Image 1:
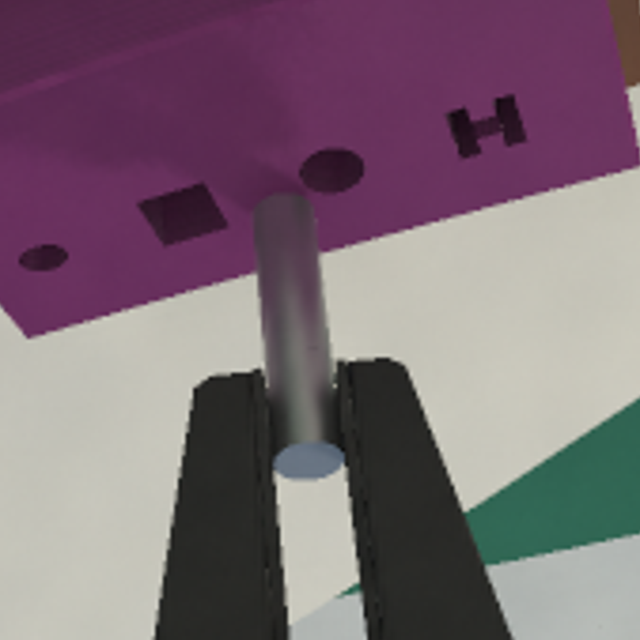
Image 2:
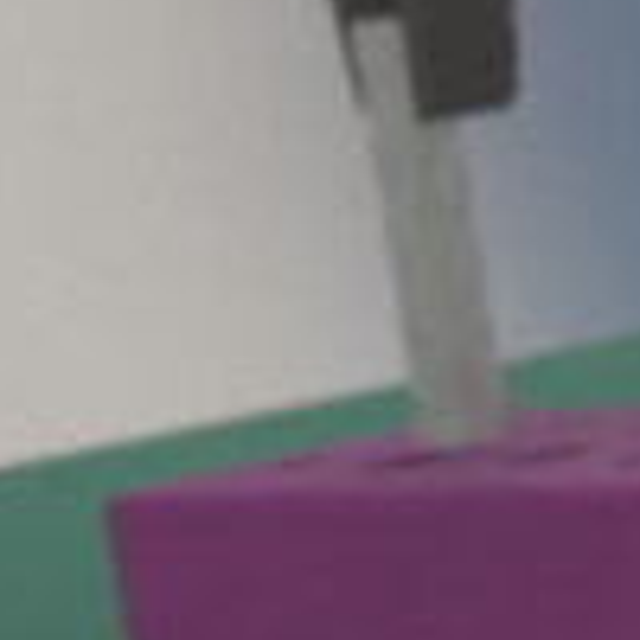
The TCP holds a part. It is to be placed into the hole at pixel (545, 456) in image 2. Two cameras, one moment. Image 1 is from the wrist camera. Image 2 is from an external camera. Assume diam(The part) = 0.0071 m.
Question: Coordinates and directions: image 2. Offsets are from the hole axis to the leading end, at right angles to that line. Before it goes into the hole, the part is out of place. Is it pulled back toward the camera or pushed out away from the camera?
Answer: Pushed out
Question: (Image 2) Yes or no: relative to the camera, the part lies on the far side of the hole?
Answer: Yes
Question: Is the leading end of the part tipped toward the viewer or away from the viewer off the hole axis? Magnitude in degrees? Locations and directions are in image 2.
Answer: 0°
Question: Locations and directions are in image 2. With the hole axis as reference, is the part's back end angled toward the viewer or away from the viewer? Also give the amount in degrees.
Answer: 0°
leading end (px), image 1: [283, 214]
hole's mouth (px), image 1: [332, 171]
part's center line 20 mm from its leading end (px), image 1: [297, 355]
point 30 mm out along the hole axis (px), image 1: [361, 389]
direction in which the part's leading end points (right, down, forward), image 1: [-0.12, -0.81, 0.57]
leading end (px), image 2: [464, 439]
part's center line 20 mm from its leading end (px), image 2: [423, 186]
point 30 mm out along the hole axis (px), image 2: [483, 71]
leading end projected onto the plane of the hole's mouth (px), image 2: [468, 463]
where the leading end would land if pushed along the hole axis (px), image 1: [281, 202]
